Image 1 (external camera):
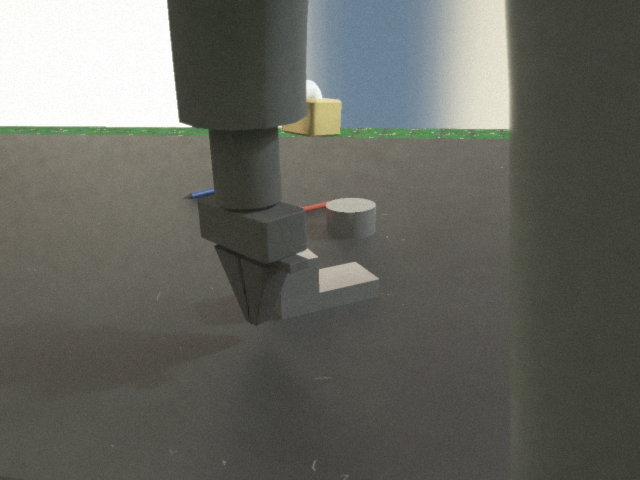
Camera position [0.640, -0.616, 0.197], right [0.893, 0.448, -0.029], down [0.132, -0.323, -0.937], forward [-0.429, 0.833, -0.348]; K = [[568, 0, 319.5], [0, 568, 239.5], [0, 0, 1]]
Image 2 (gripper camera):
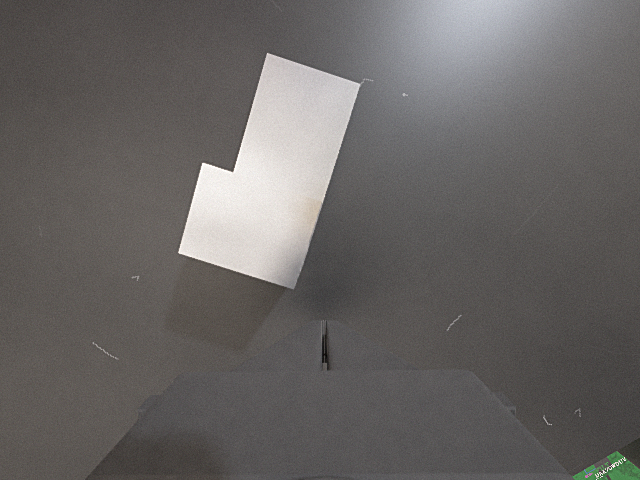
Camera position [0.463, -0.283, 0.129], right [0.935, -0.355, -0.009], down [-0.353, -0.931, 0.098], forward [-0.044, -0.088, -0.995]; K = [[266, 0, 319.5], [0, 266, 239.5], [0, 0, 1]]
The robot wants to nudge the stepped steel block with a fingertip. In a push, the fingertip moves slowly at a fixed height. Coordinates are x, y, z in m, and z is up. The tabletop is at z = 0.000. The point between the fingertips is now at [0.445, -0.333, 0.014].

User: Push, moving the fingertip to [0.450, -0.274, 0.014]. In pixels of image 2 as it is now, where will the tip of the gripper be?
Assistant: [285, 205]

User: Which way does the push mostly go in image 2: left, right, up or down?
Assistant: up

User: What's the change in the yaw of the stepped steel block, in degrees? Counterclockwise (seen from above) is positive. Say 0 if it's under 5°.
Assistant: 0
